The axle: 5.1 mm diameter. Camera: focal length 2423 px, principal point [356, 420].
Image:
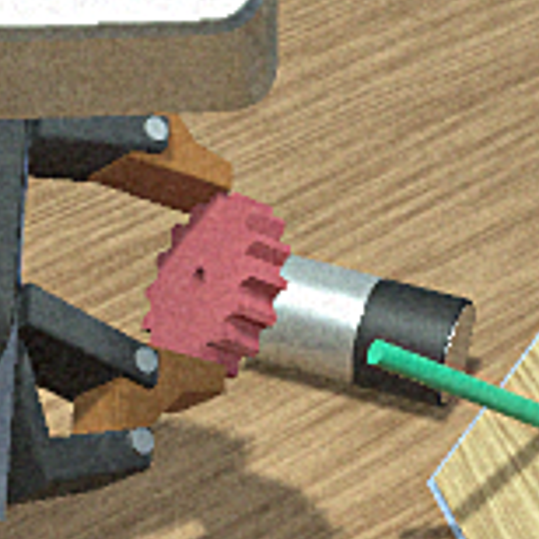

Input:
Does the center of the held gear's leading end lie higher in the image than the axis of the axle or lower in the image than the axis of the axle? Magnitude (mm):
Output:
0.2 mm higher
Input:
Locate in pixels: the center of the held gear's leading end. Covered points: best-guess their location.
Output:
[232, 295]
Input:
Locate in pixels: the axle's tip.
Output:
[375, 352]
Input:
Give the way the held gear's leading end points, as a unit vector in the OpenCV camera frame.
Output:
[0.78, 0.28, 0.56]
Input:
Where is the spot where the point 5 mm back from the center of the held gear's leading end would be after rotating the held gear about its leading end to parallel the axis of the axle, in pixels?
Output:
[210, 287]
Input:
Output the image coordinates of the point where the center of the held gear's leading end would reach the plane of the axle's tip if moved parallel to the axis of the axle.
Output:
[376, 351]
